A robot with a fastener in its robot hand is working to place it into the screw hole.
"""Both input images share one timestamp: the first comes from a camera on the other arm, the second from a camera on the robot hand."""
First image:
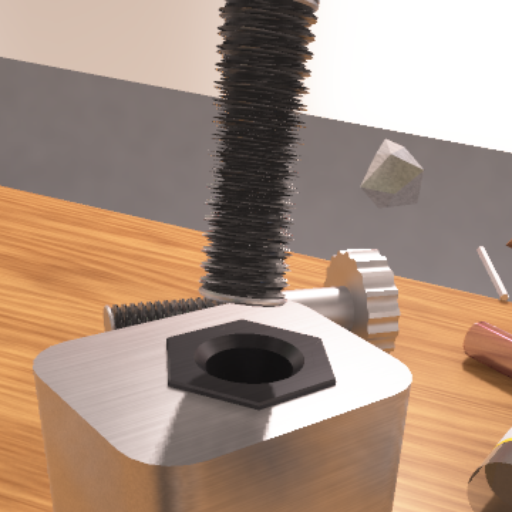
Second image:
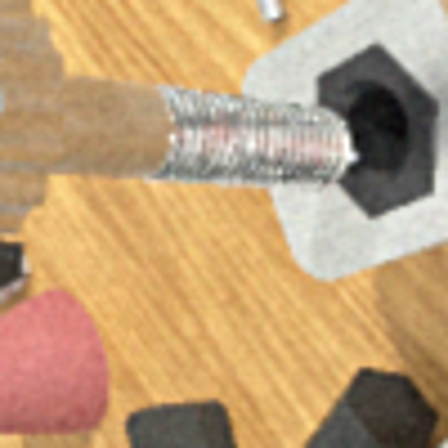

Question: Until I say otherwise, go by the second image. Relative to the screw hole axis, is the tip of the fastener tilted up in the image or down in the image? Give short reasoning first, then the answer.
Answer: Tip at (318,149)
50 mm back along its center line: (122,129)
If it were straight, that would be at (97,199)
The difference has a component of 61.9 px up in the image
At about 6.22 px/mm, that's 61.9 / 6.22 = 10.0 mm
Its rear end leans asin(10.0 / 50) = 12° that way, so its tip points down in the image
So: down
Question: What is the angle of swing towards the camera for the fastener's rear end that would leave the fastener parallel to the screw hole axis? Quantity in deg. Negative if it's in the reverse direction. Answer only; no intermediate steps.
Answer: -11
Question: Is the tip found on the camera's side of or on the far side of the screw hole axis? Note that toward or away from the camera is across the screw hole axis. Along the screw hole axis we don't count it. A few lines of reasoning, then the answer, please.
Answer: The second image: tip at (318,149), screw hole at (370,132)
The first image: tip at (242,298), screw hole at (249,357)
Let g be the gap along the axis, d the offset away from the second image's camera, and s the offset downward in the second image
s ≈ 0.8 mm
In the second image it looks 9.9 mm out along the axis: 0.7 g + 0.71 d = 9.9
In the first image it looks 10.1 mm out along the axis: 0.89 g - 0.2 d - 0.4 s = 10.1
Solving: g = 12.1 mm, d = 2.0 mm
So: far side
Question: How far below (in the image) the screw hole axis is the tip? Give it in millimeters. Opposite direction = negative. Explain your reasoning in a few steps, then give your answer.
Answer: Tip at (318,149), screw hole at (370,132)
Gap along the axis ≈ 12.1 mm
Pushed straight in, it lands at (364,138)
Its miss has a component of 4.1 px down in the image
Scale that way ≈ 5.28 px/mm
Offset = 4.1 / 5.28 = 0.8 mm
So: +0.8
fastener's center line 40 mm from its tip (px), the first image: (265,44)
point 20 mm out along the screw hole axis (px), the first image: (252,251)
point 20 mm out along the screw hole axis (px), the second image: (293,150)
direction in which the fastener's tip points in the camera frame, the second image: [0.72, 0.07, 0.69]
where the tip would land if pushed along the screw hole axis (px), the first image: (241,360)
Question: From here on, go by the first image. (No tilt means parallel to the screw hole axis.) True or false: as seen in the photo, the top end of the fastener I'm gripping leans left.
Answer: False
